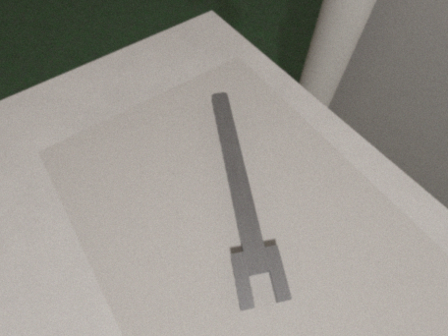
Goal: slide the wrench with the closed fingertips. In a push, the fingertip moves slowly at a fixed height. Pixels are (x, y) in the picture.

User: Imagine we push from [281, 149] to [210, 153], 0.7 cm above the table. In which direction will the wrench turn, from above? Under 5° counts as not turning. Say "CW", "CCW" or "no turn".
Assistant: CCW
